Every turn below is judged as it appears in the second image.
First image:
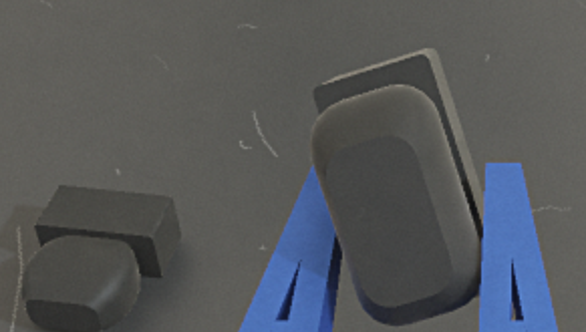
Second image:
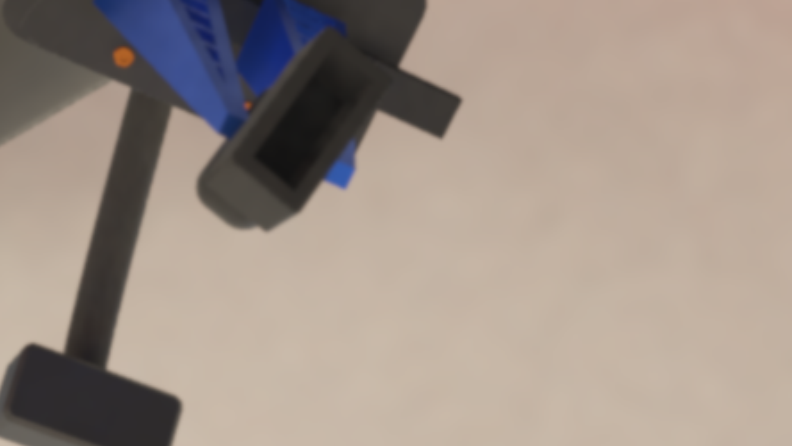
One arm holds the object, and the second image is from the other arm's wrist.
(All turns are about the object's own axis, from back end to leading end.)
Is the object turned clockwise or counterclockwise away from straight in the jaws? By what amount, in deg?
Clockwise, 17.3°
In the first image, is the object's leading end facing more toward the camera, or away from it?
Away
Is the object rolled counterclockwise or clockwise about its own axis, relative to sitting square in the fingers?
Clockwise
